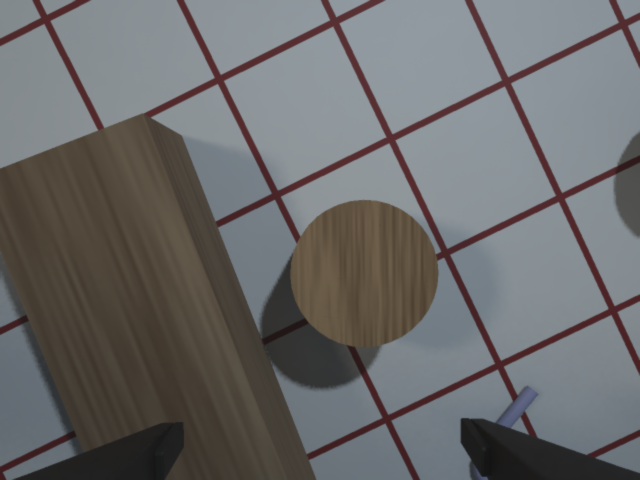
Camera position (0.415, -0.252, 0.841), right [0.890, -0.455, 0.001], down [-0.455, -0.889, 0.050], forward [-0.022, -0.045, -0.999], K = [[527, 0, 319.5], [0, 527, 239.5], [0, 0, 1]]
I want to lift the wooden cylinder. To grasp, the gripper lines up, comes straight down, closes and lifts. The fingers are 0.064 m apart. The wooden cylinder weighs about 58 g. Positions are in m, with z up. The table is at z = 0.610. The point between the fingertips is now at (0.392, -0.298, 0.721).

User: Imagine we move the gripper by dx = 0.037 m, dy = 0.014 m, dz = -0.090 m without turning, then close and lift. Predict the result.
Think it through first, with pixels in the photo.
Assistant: Open fingertips: (308, 269) and (468, 266)
Their height above the table: 0.021 m
Way in: a finger hits the wooden cylinder at (302, 283).
Answer: A finger hits the wooden cylinder on the way in.
